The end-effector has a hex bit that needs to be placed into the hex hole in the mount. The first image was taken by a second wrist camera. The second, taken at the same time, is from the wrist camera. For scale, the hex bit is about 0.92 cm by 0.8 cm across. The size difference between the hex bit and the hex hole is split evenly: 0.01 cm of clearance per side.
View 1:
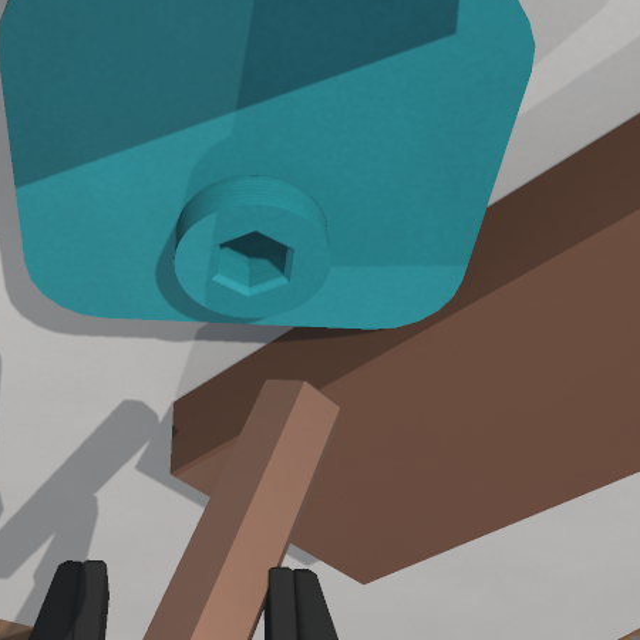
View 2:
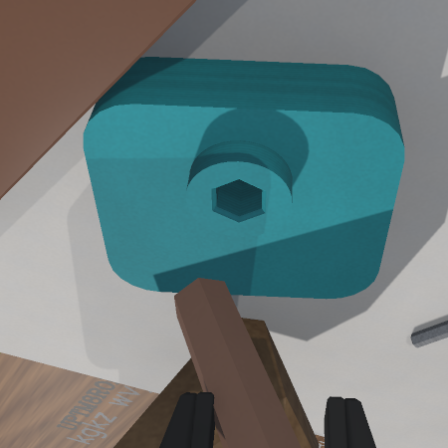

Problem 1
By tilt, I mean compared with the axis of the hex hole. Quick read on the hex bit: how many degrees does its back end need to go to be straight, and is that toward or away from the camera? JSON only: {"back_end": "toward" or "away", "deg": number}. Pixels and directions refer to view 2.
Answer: {"back_end": "away", "deg": 10}
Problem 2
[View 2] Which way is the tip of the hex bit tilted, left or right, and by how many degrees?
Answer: Left, 22 degrees
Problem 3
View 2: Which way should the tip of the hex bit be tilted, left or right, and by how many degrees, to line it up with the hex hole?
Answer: Right, 22 degrees
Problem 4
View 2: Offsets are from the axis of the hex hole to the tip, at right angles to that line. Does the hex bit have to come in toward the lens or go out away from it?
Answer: in
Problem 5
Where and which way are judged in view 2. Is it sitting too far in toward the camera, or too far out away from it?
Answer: Too far out away from it
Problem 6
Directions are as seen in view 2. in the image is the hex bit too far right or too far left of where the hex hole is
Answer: too far left
